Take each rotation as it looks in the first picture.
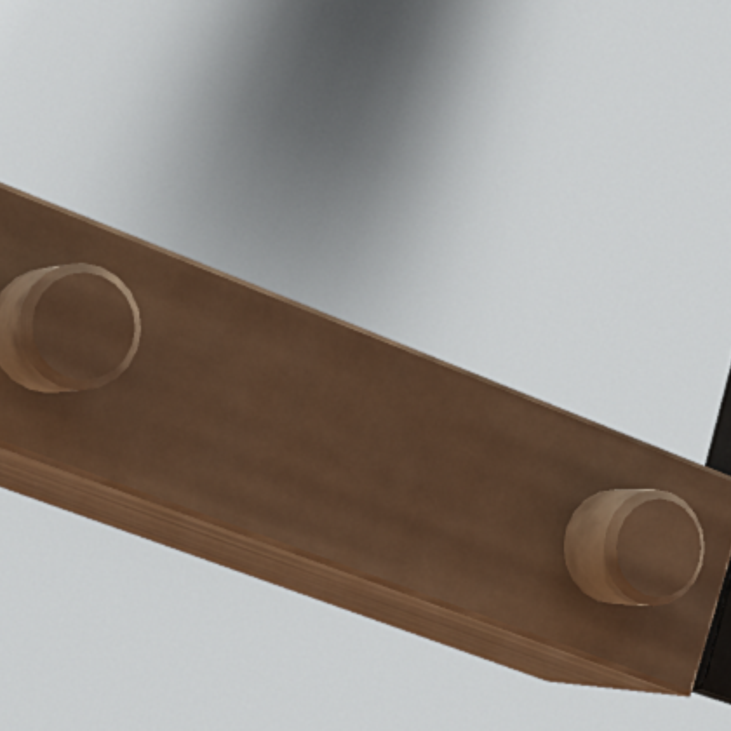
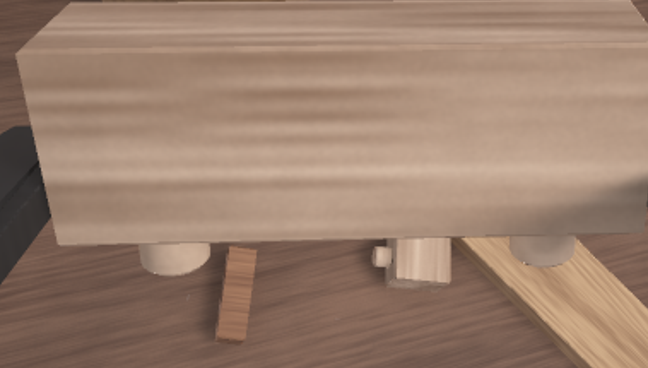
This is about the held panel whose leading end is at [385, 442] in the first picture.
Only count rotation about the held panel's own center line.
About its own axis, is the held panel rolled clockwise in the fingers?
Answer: Yes
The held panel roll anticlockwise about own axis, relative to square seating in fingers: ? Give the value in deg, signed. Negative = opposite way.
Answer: -1.7
